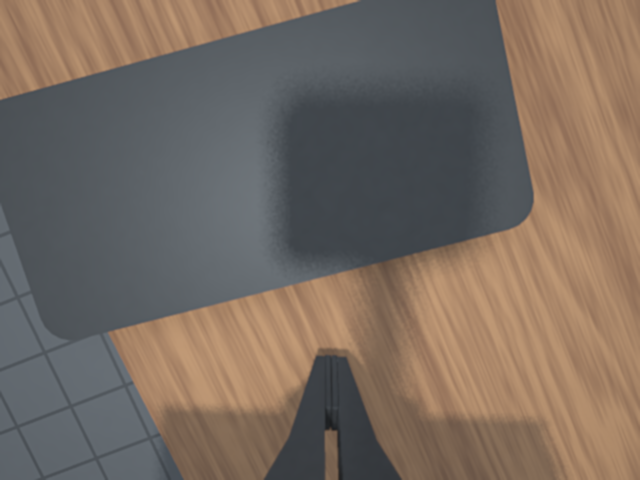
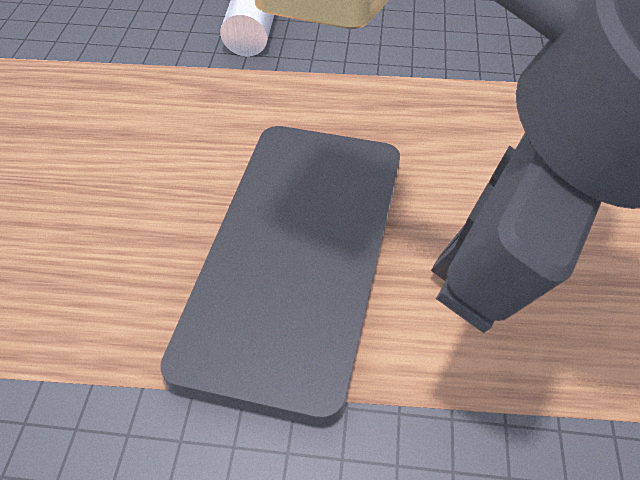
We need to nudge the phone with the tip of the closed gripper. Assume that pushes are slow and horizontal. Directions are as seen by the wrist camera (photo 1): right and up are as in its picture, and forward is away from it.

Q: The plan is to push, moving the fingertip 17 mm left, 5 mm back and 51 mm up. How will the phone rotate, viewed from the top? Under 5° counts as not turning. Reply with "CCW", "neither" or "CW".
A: neither

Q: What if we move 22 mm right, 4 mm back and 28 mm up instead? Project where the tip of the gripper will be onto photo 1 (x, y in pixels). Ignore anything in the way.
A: [397, 285]
